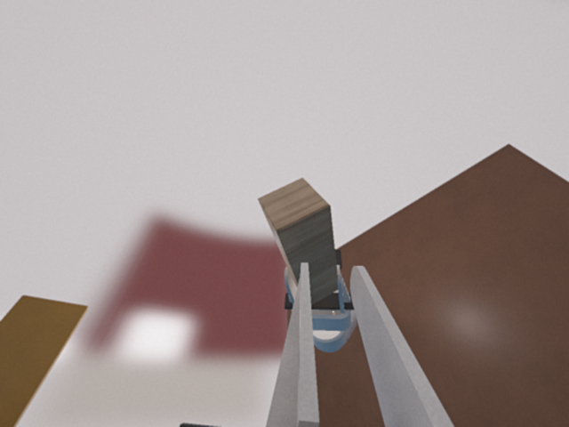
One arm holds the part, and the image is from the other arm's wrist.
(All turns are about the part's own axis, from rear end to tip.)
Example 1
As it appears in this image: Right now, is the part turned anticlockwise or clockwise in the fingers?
anticlockwise
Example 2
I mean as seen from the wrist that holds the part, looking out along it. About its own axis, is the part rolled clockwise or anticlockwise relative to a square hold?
clockwise
